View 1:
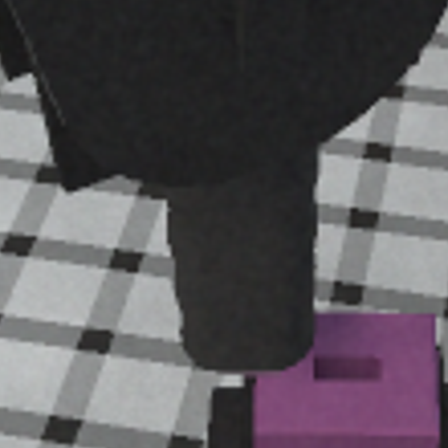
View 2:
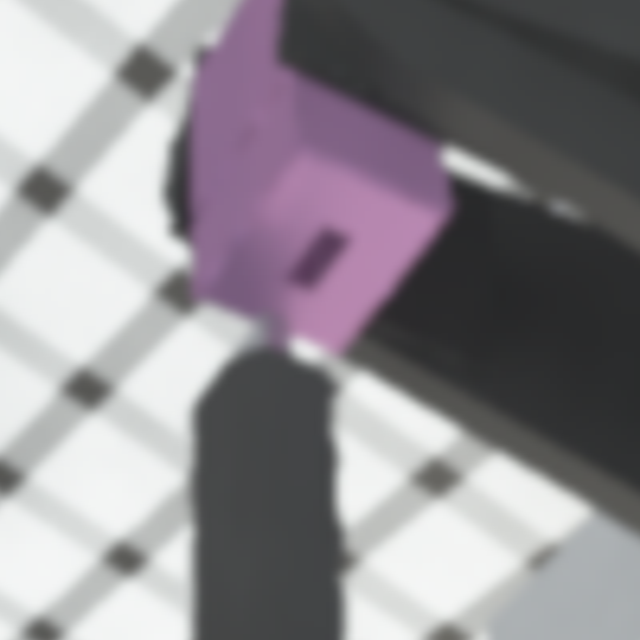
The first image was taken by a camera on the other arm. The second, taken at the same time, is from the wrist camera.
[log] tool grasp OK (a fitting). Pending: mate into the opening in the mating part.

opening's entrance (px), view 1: x=347, y=368
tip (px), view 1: x=250, y=365
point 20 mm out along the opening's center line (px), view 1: x=358, y=208
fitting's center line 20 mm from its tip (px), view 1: x=241, y=204
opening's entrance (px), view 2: x=318, y=259
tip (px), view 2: x=260, y=337
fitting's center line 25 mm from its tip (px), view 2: x=268, y=634
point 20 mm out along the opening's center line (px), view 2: x=329, y=495
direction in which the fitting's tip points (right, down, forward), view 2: [-0.02, -0.82, 0.57]
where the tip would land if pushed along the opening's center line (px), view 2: x=260, y=335
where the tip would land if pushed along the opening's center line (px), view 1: x=250, y=366
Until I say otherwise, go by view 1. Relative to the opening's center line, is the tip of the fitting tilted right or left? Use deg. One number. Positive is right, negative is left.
0
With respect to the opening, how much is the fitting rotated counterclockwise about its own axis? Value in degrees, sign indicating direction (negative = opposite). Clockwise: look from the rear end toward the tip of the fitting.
-1
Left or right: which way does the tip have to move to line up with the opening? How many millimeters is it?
right, 7.5 mm
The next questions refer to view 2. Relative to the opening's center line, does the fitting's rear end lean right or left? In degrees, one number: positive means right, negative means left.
0
